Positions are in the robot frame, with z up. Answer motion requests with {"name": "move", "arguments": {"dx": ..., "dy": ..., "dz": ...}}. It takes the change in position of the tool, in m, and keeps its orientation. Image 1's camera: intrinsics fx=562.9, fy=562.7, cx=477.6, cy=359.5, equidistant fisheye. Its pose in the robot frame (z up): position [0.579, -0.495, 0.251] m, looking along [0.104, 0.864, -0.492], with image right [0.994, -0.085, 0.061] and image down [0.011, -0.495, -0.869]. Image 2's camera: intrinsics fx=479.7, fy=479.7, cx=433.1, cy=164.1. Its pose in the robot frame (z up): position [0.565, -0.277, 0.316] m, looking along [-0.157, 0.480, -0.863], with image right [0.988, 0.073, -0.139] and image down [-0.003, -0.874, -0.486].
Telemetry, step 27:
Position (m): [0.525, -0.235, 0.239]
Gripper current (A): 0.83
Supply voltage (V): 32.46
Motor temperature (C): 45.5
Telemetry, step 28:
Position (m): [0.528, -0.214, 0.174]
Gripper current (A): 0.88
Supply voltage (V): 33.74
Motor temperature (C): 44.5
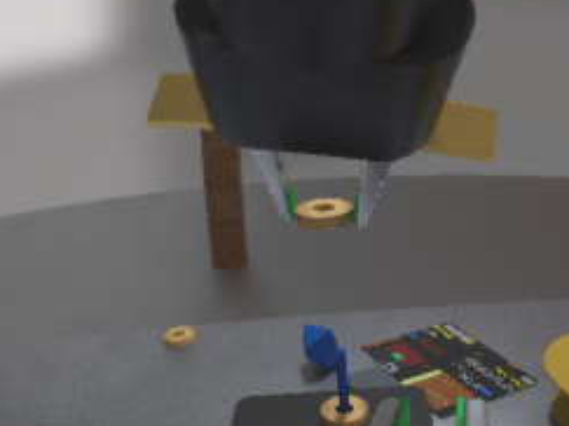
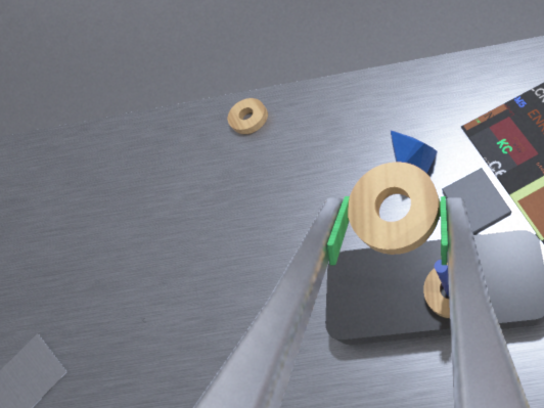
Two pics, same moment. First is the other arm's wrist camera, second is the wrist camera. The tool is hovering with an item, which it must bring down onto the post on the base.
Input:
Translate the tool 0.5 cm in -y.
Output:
{"name": "move", "arguments": {"dx": 0.000, "dy": -0.005, "dz": 0.000}}

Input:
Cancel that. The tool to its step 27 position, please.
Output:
{"name": "move", "arguments": {"dx": -0.003, "dy": -0.021, "dz": 0.065}}
